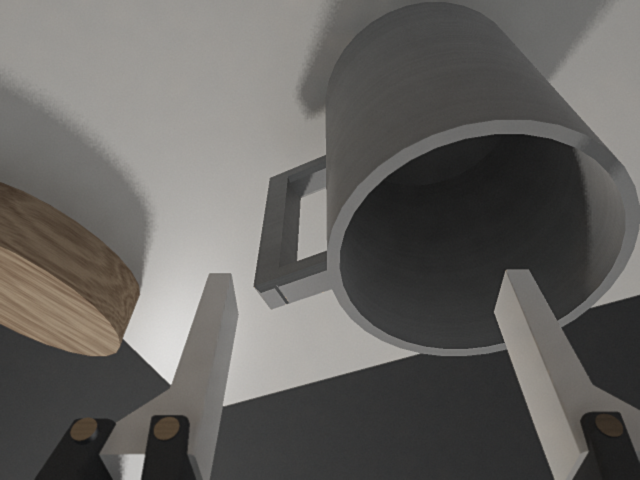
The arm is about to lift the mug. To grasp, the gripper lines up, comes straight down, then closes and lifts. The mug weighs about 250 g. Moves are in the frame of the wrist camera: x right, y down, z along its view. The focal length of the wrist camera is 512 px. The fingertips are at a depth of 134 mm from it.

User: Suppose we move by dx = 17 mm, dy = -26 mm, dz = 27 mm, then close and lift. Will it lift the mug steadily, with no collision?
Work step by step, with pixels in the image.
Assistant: Open fingertips: [303, 204] and [523, 200]
Their height above the table: 73 mm
Way in: clear.
The fingers overlap it by 27 mm from their tips.
Width at the pads: 4 mm
Once gripped, the pads press on it head-on.
Weight: about 250 g
Center of mass: [424, 161], 34 mm horizontally from the middle of where it's gripped
The pads can hold that.
Answer: Yes

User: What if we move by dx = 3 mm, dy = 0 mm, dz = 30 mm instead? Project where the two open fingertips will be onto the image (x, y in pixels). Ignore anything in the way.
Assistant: [259, 284] and [475, 282]

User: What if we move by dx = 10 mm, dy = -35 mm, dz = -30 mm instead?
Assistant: [261, 140] and [602, 135]

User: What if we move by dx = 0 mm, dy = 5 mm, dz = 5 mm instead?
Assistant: [237, 312] and [491, 309]

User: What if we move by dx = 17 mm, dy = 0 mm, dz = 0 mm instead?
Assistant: [301, 294] and [566, 291]
